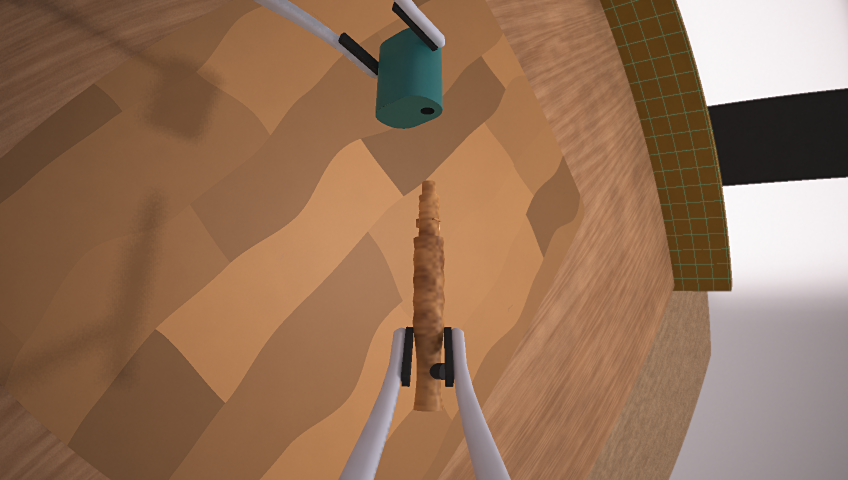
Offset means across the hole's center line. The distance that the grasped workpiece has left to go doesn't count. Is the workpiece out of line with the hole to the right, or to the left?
right
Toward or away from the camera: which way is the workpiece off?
Away from the camera
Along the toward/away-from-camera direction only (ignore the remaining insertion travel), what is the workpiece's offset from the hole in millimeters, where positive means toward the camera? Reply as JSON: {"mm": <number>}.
{"mm": -3}
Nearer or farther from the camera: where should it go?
nearer
